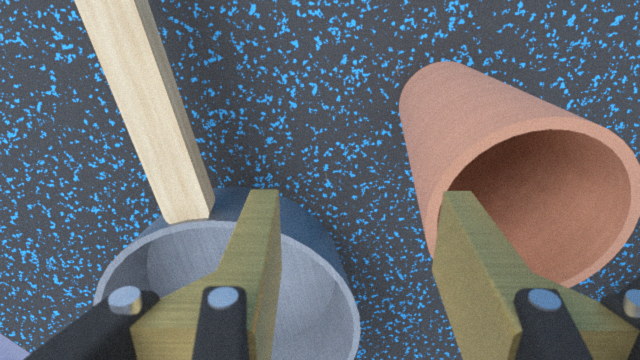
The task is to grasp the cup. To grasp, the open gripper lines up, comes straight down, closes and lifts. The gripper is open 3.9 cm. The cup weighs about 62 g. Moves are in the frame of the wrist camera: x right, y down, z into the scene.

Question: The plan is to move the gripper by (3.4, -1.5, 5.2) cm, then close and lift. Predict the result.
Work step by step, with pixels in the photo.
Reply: Open fingertips: (385, 173) and (492, 174)
Their height above the table: 8.1 cm
Way in: clear.
The fingers overlap it by 3.3 cm from their tips.
Width at the pads: 0.7 cm
Once gripped, the pads press on it about 15° from head-on.
Weight: about 62 g
Center of mass: (473, 145), 2.8 cm horizontally from the middle of where it's gripped
The pads can hold that.
Answer: It's held firmly, and lifts cleanly.
